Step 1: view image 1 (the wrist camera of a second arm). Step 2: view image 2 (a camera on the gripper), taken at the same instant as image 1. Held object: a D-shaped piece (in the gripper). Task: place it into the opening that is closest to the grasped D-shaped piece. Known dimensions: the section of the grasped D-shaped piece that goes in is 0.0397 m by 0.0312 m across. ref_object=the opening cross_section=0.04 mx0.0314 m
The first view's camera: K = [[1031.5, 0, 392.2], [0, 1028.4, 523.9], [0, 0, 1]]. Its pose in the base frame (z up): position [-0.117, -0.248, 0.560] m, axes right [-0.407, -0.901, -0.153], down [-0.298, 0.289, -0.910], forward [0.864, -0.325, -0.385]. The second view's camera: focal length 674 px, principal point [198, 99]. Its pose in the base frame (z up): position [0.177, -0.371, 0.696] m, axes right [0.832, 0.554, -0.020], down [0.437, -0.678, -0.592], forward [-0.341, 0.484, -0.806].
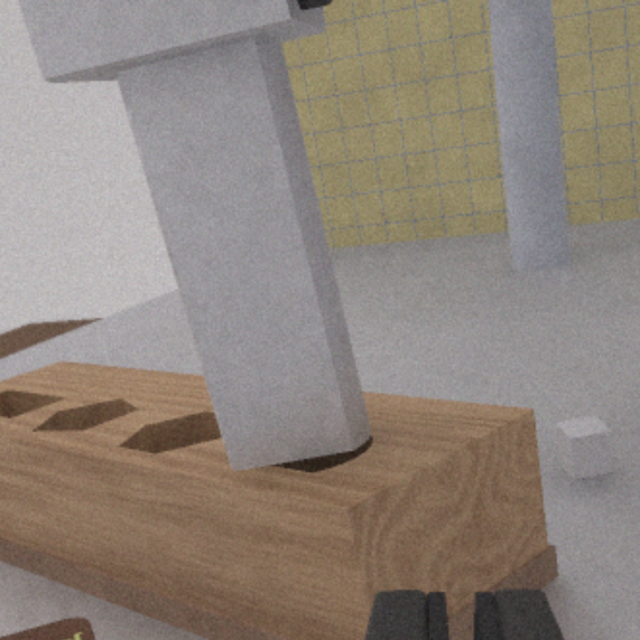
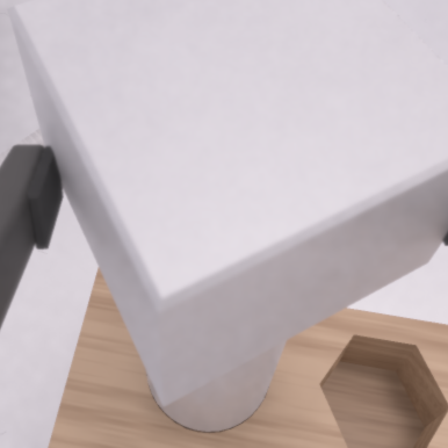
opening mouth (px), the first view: [301, 450]
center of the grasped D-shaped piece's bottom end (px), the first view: [300, 446]
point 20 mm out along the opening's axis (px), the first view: [287, 380]
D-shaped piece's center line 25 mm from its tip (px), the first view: [277, 359]
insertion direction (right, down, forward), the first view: [0.15, 0.91, 0.39]
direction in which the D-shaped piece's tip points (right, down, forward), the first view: [0.21, 0.90, 0.38]
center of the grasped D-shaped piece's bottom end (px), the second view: [208, 363]
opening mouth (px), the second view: [208, 364]
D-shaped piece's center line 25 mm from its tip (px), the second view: [212, 336]
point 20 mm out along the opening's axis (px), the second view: [208, 345]
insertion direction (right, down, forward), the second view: [0.02, 0.59, 0.81]
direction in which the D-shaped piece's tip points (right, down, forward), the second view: [-0.03, 0.62, 0.79]
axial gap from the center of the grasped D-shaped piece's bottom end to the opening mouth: 1.3 mm
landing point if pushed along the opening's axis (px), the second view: [208, 364]
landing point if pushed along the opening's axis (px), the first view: [301, 450]

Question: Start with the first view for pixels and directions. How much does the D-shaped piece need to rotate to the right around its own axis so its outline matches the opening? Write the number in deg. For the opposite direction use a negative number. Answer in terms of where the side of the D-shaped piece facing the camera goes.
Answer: -38

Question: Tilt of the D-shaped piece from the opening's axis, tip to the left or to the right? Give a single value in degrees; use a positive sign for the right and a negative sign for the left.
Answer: 3

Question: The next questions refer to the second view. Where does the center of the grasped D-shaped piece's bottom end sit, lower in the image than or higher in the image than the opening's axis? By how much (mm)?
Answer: lower, 0.1 mm

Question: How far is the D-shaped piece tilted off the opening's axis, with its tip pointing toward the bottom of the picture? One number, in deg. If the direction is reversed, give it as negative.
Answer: 2

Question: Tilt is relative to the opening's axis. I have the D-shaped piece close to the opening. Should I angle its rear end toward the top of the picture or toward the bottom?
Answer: Bottom
